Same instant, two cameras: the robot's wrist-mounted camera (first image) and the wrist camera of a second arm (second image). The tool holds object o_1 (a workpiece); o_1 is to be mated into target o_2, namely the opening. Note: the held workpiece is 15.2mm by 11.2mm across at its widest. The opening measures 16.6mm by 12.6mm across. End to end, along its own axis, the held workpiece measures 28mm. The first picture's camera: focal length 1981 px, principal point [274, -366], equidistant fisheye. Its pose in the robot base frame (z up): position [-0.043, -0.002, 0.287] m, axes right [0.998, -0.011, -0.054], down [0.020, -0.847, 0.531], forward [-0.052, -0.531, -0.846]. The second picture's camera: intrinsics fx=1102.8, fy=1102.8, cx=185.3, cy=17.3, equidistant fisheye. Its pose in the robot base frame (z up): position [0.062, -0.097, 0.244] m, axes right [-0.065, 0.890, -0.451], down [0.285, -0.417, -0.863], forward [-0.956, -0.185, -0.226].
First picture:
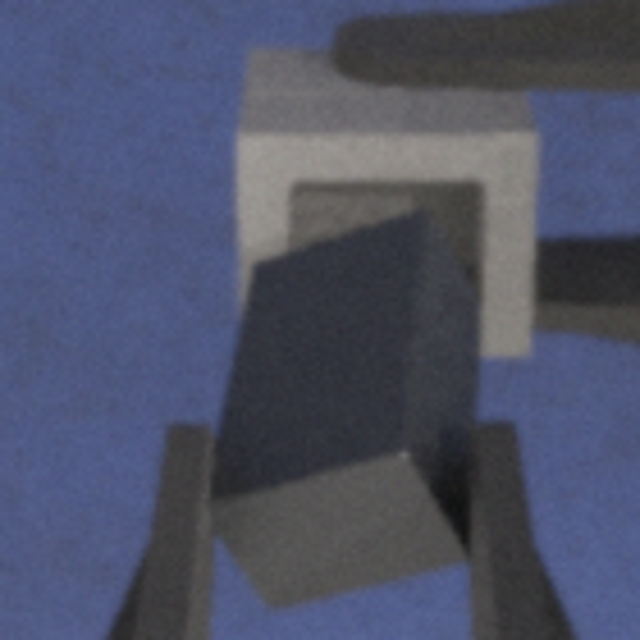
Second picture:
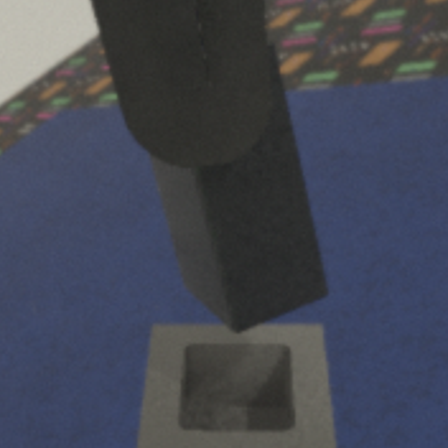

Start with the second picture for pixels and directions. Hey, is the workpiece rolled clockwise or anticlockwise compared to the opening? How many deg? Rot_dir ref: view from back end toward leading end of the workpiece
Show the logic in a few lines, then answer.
Across its leading end, its midline runs from [207, 309] to [299, 272]
Matched to the opening, that would run from [203, 300] to [304, 280]
So it's rolled about 25° anticlockwise
Answer: 25° anticlockwise
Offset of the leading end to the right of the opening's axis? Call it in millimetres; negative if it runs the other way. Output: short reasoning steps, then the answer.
Leading end at [254, 290], opening at [237, 385]
Gap along the axis ≈ 11.6 mm
Pushed straight in, it lands at [252, 375]
Its miss has a component of 15.3 px to the right
Scale that way ≈ 8.86 px/mm
Offset = 15.3 / 8.86 = 1.7 mm
Answer: 1.7
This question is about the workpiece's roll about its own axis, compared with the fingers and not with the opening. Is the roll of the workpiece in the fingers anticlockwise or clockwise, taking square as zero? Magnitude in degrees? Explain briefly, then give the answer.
Across its leading end, its midline runs from [207, 309] to [299, 272]
Square in the fingers, that would run from [203, 300] to [304, 281]
So it's rolled about 25° anticlockwise
Answer: 25° anticlockwise
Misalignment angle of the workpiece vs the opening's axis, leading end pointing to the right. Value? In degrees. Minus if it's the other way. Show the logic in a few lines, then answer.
Leading end at [254, 290]
10 mm back along its center line: [234, 208]
If it were straight, that would be at [255, 210]
The difference has a component of 21.2 px to the left
At about 9.53 px/mm, that's 21.2 / 9.53 = 2.2 mm
Its back end leans asin(2.2 / 10) = 13° that way, so its leading end points to the right
Answer: 13
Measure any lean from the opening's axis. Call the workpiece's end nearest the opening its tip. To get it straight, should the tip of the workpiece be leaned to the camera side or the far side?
Lean it 5° to the far side.
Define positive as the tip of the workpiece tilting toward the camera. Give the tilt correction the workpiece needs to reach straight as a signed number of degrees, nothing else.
-5
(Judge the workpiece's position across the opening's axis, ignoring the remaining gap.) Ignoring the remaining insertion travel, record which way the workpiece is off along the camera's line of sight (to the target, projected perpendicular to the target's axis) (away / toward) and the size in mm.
Away, 1.8 mm
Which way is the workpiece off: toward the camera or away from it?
Away from the camera, 1.8 mm.
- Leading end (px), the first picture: [367, 287]
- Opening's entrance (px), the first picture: [387, 249]
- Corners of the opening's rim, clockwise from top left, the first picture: [287, 180], [487, 179], [484, 314], [288, 315]
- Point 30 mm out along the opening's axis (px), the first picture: [396, 418]
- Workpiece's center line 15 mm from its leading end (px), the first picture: [351, 412]
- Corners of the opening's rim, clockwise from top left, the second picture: [184, 343], [290, 343], [296, 431], [177, 430]
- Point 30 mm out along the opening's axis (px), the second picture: [238, 143]
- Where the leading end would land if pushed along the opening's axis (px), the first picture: [366, 230]
